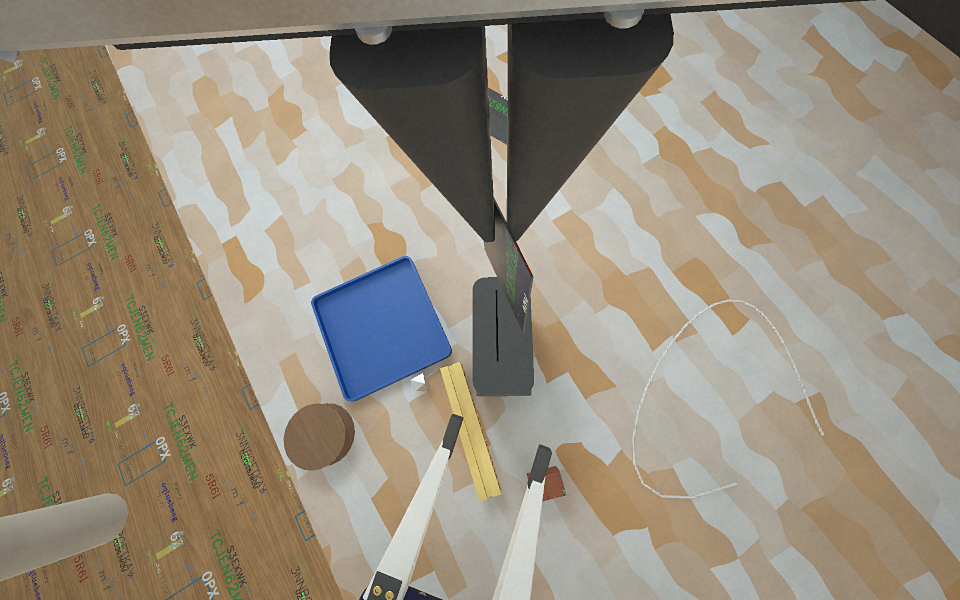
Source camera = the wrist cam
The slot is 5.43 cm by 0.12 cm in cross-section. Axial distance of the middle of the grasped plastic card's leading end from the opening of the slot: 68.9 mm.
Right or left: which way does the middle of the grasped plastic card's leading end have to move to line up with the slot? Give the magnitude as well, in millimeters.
5.2 mm left
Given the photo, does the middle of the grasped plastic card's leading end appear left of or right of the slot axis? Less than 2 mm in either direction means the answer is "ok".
right
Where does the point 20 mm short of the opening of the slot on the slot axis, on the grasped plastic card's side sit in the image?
(496, 319)
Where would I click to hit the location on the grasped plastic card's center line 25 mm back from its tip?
(502, 273)
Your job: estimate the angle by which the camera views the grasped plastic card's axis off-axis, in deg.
19
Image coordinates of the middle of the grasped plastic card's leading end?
(503, 289)
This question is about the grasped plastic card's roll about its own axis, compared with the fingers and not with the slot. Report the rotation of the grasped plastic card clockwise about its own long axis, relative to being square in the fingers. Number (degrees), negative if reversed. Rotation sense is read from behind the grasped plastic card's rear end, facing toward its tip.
-22
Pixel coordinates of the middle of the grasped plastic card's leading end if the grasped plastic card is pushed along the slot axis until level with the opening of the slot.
(503, 315)
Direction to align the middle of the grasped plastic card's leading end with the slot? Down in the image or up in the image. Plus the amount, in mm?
6.9 mm down
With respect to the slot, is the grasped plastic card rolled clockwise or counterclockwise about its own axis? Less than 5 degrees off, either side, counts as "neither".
counterclockwise
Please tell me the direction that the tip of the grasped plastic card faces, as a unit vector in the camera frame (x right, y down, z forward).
[0.07, 0.29, 0.95]
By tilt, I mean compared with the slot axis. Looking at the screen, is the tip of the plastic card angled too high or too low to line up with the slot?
Too low
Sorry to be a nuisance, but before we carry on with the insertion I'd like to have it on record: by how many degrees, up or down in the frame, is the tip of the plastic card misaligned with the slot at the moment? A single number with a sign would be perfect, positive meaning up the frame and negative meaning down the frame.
-2°
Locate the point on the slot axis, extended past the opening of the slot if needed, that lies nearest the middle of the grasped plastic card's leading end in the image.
(494, 301)
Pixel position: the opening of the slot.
(497, 324)
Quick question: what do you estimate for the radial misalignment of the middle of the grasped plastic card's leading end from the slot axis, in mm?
8.7
